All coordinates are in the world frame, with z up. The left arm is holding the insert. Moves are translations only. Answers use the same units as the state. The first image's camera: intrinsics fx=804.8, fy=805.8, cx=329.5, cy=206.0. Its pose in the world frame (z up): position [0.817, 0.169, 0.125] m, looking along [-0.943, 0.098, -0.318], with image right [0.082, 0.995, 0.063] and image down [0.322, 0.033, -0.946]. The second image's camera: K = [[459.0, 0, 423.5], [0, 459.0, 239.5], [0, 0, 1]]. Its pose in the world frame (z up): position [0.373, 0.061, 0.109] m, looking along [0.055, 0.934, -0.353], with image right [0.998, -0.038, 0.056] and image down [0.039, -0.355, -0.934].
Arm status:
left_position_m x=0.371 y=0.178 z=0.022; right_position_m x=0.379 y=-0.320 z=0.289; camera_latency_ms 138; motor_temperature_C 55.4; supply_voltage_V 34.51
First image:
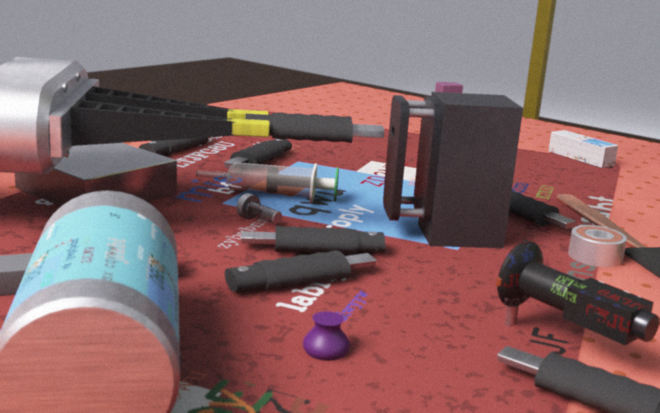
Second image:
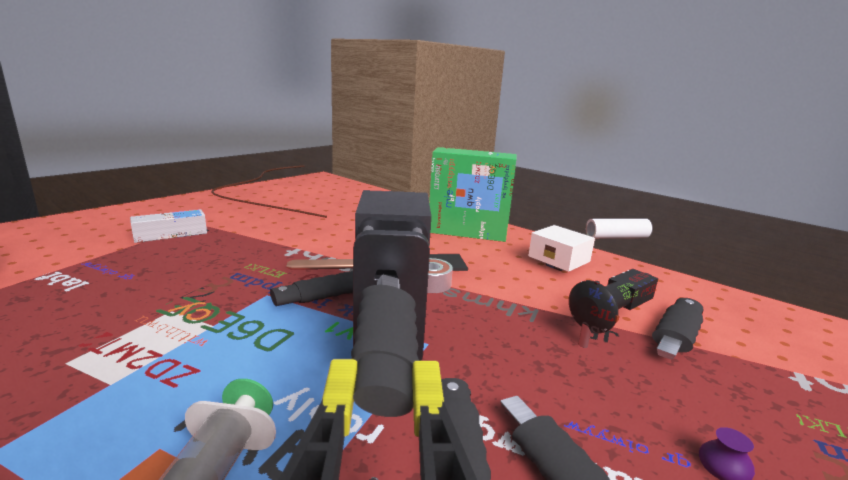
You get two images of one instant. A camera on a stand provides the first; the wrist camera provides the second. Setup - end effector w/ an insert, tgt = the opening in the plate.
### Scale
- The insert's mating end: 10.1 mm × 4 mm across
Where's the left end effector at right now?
x=0.371 y=0.178 z=0.022
